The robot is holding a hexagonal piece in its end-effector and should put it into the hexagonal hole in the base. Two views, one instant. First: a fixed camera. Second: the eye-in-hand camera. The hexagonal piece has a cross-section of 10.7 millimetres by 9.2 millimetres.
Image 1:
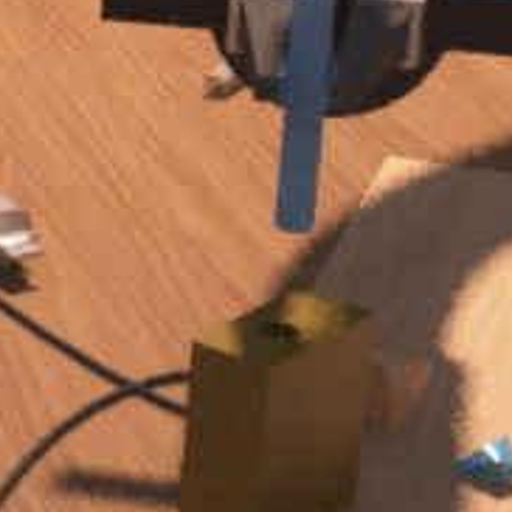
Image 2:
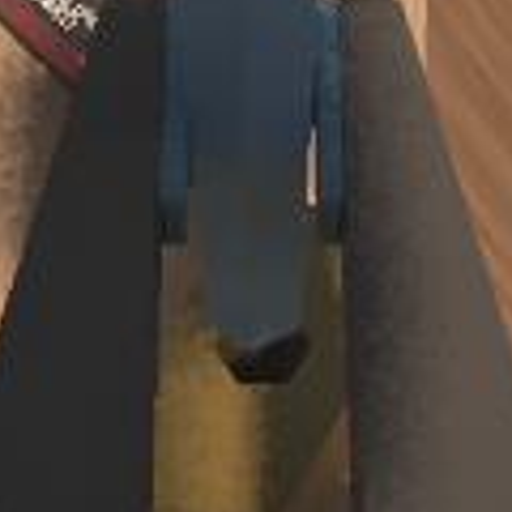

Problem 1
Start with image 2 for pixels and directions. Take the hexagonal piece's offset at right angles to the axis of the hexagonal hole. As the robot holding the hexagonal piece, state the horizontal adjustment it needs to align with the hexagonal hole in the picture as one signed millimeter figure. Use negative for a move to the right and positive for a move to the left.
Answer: -0.9 mm
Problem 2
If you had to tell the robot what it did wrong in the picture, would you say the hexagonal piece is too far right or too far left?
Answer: I'd say it's too far left.
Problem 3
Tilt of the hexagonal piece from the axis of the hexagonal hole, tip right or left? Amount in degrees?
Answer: 0°
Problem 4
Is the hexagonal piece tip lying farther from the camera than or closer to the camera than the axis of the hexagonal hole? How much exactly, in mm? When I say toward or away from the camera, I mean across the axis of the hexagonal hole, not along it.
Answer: 5.8 mm closer
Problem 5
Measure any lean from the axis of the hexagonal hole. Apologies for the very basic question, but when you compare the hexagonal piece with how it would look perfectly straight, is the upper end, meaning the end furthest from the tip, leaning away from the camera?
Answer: Yes
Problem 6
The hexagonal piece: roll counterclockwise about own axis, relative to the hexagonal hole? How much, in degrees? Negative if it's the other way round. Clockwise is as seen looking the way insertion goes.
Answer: 24
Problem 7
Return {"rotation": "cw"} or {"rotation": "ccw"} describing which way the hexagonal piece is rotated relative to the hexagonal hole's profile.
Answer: {"rotation": "ccw"}
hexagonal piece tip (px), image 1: (293, 226)
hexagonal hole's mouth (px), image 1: (279, 330)
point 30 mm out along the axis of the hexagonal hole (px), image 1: (289, 222)
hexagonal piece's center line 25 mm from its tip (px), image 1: (302, 135)
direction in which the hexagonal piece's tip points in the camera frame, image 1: [0.01, 0.92, 0.38]
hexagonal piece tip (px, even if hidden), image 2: (254, 307)
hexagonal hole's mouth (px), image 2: (262, 345)
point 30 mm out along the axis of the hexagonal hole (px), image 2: (263, 244)
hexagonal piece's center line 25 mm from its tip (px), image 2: (253, 190)
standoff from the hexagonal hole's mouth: 26.6 mm
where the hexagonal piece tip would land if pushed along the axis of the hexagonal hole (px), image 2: (254, 388)
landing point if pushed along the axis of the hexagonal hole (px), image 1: (284, 322)
